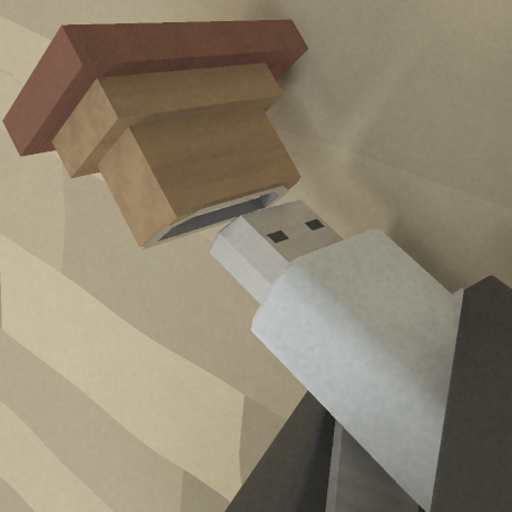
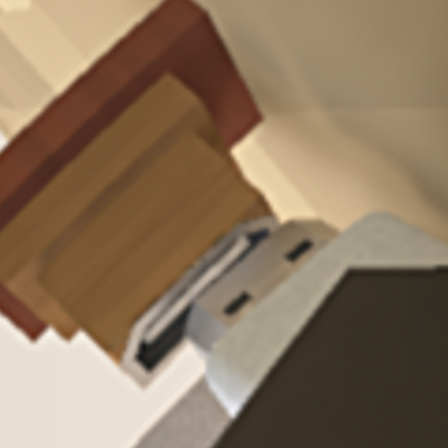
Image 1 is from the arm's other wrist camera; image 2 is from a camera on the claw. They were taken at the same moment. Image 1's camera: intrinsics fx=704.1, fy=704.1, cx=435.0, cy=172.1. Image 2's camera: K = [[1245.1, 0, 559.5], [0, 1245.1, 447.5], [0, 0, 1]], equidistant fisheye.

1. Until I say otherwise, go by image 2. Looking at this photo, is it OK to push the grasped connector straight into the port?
Not yet. Tilt the grasped connector's rear end 4° down in the image and 21° farther from the camera, pivoting on its tip. Turn it 6° counterclockwise, as seen from its rear end. Shift the grasped connector 3.7 mm down in the image. Then guide it straight in.
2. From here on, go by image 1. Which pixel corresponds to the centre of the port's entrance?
(226, 212)
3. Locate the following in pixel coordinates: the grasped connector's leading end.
(262, 221)
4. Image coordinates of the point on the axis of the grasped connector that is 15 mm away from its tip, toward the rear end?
(356, 312)
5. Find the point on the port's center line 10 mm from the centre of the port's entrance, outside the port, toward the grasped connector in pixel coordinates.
(270, 294)
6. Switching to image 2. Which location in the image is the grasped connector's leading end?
(252, 277)
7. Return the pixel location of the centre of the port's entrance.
(202, 295)
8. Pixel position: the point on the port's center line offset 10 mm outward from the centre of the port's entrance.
(283, 373)
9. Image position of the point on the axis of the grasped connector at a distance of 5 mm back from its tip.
(286, 301)
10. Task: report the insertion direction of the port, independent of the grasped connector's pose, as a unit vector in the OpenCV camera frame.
[-0.73, -0.63, 0.27]
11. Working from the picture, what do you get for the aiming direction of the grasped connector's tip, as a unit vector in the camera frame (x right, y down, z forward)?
[-0.67, -0.45, 0.59]
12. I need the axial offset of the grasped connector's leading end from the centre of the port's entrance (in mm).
2.2
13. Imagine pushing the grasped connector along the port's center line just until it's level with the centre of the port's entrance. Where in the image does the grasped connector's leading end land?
(235, 261)
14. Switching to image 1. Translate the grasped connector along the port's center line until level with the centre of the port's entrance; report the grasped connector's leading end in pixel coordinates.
(253, 204)
